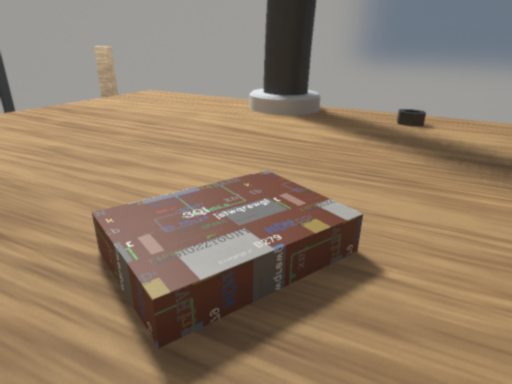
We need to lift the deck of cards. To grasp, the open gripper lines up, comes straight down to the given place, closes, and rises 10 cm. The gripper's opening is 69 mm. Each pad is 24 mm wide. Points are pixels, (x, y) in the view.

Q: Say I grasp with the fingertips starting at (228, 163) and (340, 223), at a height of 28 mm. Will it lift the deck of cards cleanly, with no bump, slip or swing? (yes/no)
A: no
